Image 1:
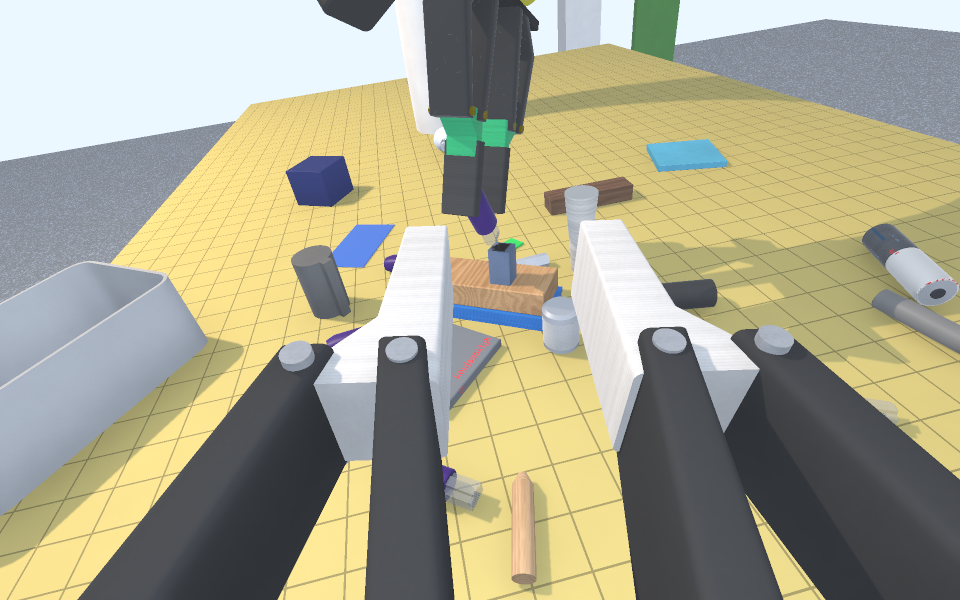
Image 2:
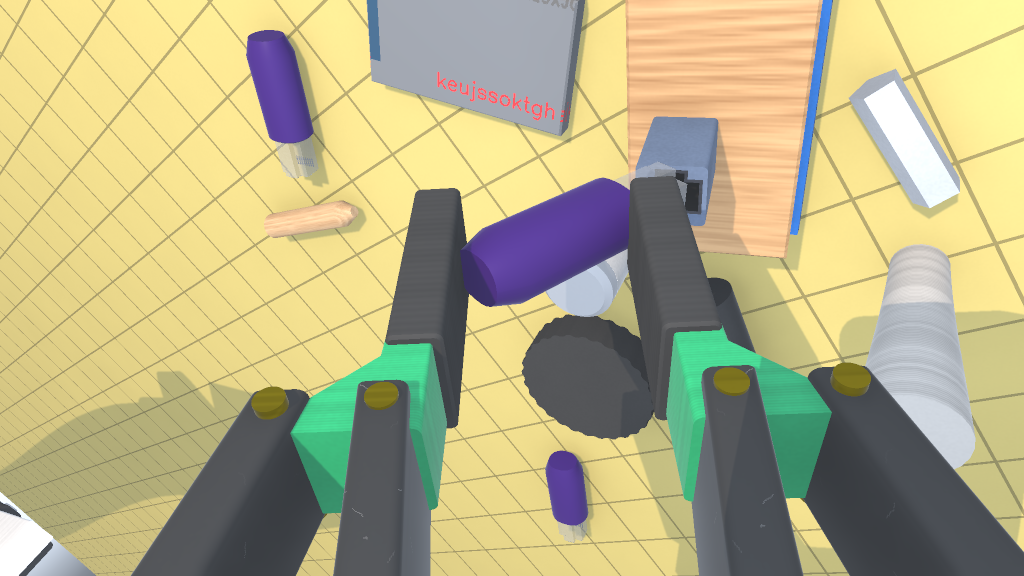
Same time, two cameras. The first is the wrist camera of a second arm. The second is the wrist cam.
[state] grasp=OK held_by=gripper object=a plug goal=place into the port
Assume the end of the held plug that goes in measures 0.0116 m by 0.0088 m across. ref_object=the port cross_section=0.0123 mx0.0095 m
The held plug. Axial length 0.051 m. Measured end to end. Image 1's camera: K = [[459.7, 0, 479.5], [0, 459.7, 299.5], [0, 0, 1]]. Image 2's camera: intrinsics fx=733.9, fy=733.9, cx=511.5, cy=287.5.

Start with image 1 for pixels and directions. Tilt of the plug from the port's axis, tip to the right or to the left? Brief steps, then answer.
Tip at (493, 238)
20 mm back along its center line: (484, 220)
If it were straight, that would be at (491, 210)
The difference has a component of 8.3 px to the left
At about 1.55 px/mm, that's 8.3 / 1.55 = 5.4 mm
Its tail end leans asin(5.4 / 20) = 16° that way, so its tip points to the right
Answer: Right
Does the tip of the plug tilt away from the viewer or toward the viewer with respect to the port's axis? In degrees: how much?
30 deg away
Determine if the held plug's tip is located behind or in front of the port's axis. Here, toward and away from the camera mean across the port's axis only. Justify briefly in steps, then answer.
Image 1: tip at (493, 238), port at (501, 247)
Image 2: tip at (665, 188), port at (670, 195)
Let g be the gap along the axis, d the offset away from image 1's camera, and s the offset to the right in image 1
s ≈ -5.2 mm
In image 1 it looks 6.0 mm out along the axis: 0.92 g + 0.4 d = 6.0
In image 2 it looks -1.5 mm across the axis (right is positive): 0.84 d + 0.54 s = -1.5
Solving: g = 5.8 mm, d = 1.6 mm
Answer: Behind
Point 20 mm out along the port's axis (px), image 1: (500, 219)
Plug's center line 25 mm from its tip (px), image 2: (581, 228)
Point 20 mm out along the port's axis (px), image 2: (657, 245)
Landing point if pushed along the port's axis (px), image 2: (669, 174)
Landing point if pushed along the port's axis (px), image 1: (494, 246)
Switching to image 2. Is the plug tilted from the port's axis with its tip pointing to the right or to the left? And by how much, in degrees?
33 deg right
